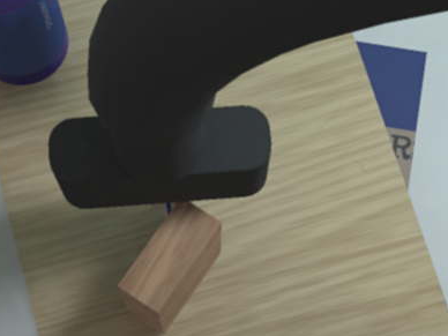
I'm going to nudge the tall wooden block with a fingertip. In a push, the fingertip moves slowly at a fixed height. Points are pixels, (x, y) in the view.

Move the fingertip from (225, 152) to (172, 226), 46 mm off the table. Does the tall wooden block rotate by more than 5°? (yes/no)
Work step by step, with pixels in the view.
In the view, it goes mostly down.
The center of mass is at (172, 268). Projected to the push's height, it's at (171, 264).
The push's line passes left of the center of mass.
Pushing down, left of the center of mass, turns it counterclockwise.
Answer: yes
